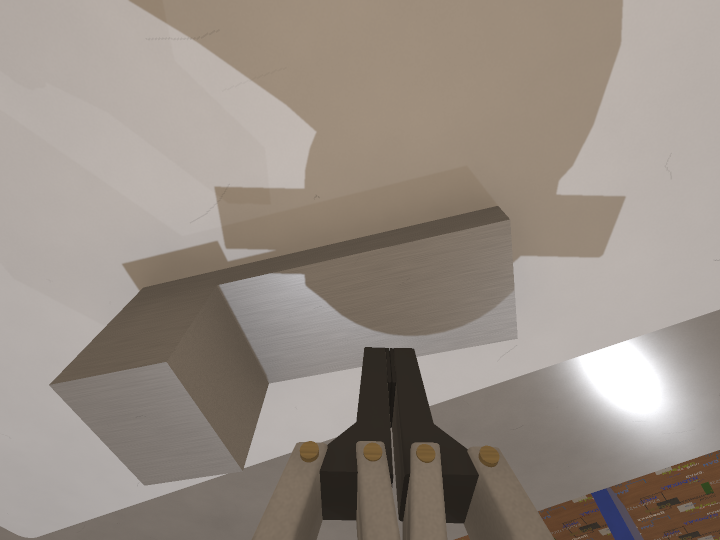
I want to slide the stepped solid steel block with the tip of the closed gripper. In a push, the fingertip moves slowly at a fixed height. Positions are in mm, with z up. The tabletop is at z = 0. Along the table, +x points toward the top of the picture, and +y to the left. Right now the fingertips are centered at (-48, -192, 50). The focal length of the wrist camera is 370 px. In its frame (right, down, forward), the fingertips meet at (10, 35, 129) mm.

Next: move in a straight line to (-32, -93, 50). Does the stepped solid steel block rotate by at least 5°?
Yes

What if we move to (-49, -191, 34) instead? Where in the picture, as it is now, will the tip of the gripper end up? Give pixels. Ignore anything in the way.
(383, 343)

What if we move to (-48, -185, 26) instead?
(367, 328)

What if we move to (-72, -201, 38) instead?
(406, 393)

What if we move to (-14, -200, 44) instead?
(416, 278)

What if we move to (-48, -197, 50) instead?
(403, 371)

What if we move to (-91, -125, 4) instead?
(250, 366)

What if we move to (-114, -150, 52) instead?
(287, 485)
